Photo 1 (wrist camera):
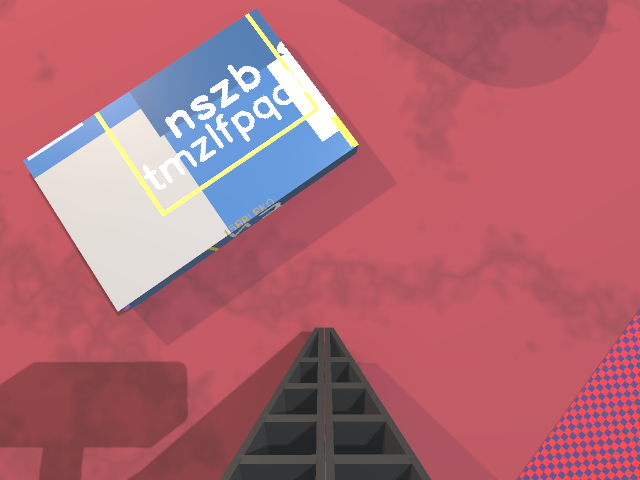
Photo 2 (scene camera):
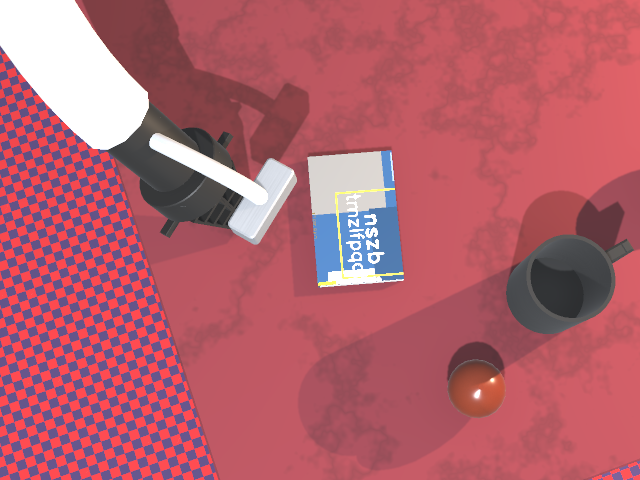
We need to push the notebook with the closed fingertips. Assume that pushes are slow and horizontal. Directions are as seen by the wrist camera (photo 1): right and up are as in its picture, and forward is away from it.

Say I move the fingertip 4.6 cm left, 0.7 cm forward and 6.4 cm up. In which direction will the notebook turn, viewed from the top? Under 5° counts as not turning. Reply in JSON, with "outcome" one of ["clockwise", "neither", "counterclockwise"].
{"outcome": "neither"}
